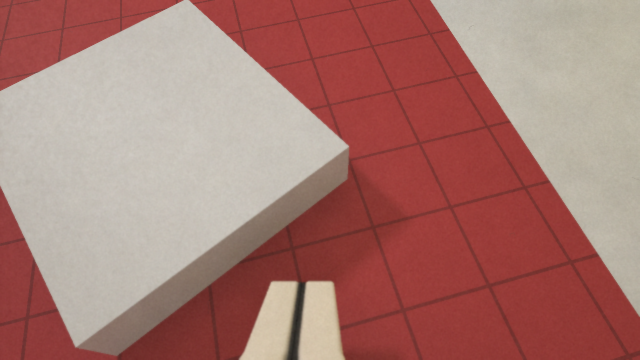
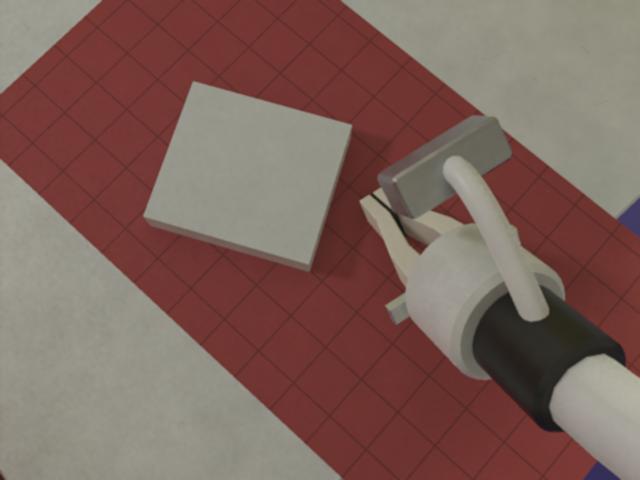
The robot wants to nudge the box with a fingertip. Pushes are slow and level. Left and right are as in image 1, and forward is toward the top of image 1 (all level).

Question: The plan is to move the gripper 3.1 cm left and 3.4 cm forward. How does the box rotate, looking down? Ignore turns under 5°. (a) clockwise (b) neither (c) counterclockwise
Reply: b
